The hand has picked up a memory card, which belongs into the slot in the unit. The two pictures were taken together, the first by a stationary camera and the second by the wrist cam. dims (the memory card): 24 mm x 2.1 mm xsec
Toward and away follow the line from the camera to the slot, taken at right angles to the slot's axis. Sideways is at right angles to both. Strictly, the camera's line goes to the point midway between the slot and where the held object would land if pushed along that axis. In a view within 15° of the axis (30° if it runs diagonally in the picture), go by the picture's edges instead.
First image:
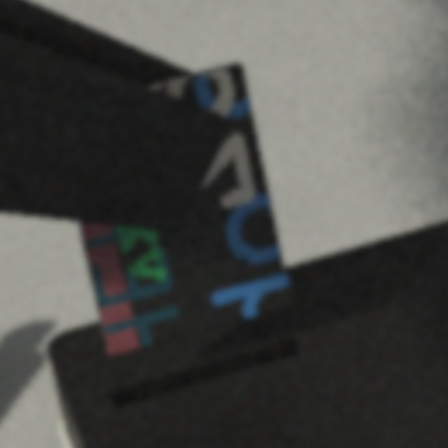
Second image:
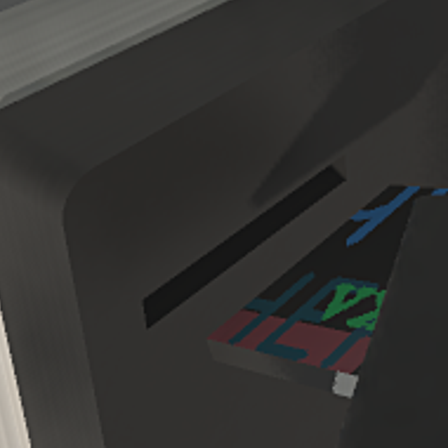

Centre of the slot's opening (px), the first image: (206, 372)
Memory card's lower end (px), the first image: (200, 328)
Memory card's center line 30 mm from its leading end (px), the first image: (150, 101)
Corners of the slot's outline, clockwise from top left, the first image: (108, 392), (295, 337), (303, 351), (115, 408)
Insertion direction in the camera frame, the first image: [0.10, 0.80, 0.59]
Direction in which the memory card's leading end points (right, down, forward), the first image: [0.18, 0.94, 0.30]
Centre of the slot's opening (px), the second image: (255, 233)
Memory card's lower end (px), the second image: (310, 263)
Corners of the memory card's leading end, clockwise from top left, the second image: (204, 338), (389, 184), (395, 202), (212, 360)
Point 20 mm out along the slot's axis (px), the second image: (413, 322)
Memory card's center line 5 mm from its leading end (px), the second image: (346, 268)
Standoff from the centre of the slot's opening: 7 mm
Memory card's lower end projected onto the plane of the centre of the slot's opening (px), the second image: (257, 233)
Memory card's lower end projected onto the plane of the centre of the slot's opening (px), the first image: (208, 372)
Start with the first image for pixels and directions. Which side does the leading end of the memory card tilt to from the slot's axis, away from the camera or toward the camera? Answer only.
Toward
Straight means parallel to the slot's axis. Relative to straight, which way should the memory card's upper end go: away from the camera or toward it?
Its upper end should go toward the camera.
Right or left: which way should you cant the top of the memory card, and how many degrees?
Right, 2.1 degrees
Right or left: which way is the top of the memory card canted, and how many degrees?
Left, 2.1 degrees
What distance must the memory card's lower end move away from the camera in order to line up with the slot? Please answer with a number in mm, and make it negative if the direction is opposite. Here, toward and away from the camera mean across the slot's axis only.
0
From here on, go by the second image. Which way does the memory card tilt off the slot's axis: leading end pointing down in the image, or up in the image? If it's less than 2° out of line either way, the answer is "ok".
Down
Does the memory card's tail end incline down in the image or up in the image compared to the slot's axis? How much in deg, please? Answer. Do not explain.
Up, 12.5°
